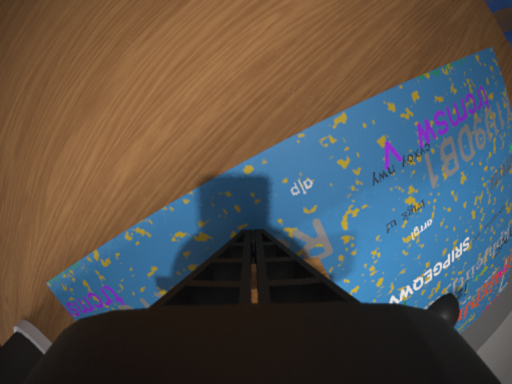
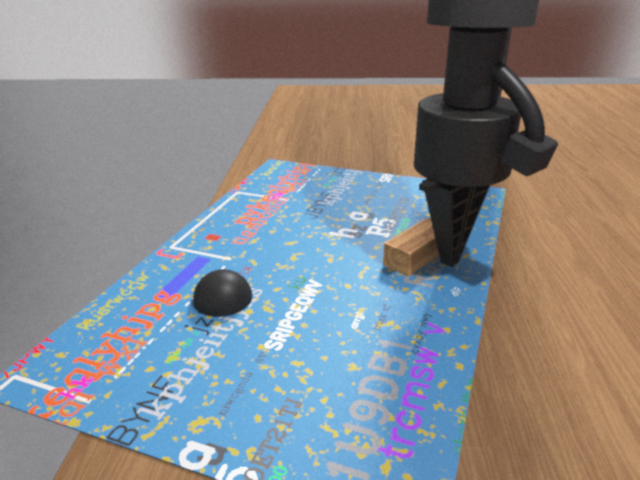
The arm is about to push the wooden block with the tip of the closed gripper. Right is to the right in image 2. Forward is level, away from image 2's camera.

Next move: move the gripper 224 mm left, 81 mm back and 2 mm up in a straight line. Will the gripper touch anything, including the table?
Yes.
